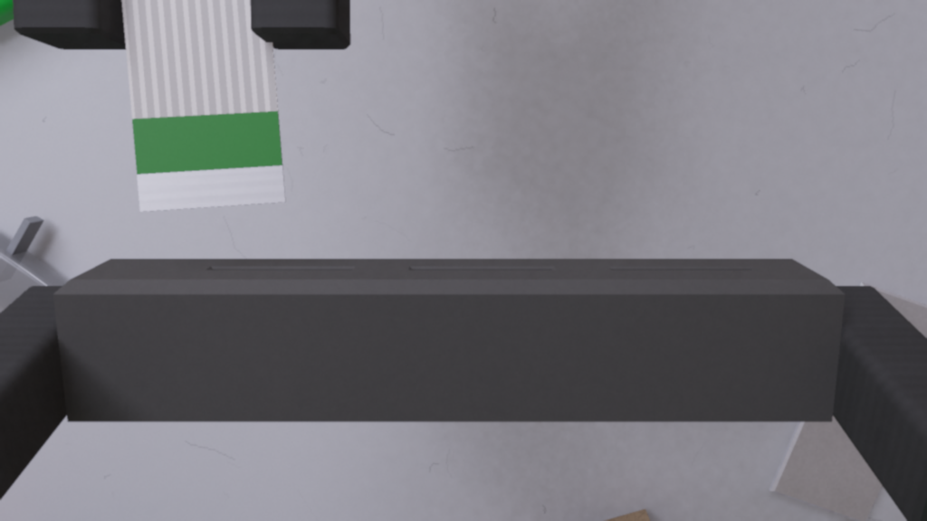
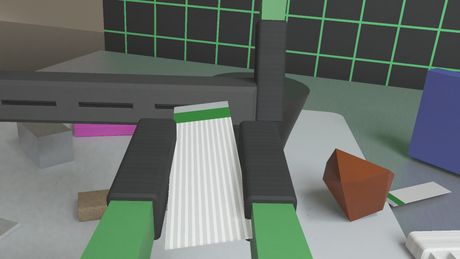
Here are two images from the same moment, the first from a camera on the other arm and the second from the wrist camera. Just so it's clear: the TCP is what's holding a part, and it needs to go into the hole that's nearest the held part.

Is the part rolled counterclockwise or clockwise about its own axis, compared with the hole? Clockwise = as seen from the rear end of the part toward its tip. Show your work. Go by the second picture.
Across its tip, its midline runs from (174, 108) to (227, 101)
Matched to the hole, that would run from (174, 104) to (227, 104)
So it's rolled about 8° counterclockwise
So: counterclockwise
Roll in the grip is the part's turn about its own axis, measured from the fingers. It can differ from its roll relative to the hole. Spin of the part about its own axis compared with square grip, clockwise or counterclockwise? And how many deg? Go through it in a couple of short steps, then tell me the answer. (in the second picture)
Across its tip, its midline runs from (174, 108) to (227, 101)
Square in the fingers, that would run from (174, 105) to (227, 104)
So it's rolled about 7° counterclockwise
So: counterclockwise, 7°
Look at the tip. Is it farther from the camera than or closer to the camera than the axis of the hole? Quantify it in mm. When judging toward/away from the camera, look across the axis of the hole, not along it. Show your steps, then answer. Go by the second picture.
The second picture: tip at (201, 104), hole at (181, 107)
The first picture: tip at (213, 206), hole at (281, 268)
Let g be the gap along the axis, d the offset away from the second picture's camera, and s the offset to the right in the second picture
s ≈ 5.4 mm
In the second picture it looks -2.6 mm out along the axis: 0.28 g + 0.96 d - 0.07 s = -2.6
In the first picture it looks 7.1 mm out along the axis: 0.98 g + 0.2 d + 0.1 s = 7.1
Solving: g = 7.6 mm, d = -4.5 mm
So: closer, 4.5 mm
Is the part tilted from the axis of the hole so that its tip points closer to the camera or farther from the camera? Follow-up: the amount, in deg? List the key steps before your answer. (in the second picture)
Tip at (201, 104)
50 mm back along its center line: (208, 222)
If it were straight, that would be at (188, 179)
The difference has a component of 40.5 px farther from the camera
At about 5.07 px/mm, that's 40.5 / 5.07 = 8.0 mm
Its rear end leans asin(8.0 / 50) = 9° that way, so its tip points closer to the camera
So: closer, 9°
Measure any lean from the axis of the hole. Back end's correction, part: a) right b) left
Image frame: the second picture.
b
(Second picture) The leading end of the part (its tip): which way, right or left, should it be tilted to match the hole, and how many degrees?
Right, 7°
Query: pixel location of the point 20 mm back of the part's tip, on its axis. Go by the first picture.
(198, 22)
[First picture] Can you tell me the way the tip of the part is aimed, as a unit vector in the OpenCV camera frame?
[0.07, 1.00, 0.04]
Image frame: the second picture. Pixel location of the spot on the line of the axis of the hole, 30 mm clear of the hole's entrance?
(170, 140)
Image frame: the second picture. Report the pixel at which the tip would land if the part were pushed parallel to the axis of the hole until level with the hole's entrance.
(202, 98)
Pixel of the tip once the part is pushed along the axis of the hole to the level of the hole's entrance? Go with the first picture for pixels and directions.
(218, 274)
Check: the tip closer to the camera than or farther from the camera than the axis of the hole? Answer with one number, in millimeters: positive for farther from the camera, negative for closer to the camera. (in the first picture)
-1.3
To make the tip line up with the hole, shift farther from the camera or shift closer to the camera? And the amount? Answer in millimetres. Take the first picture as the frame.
farther, 1.3 mm
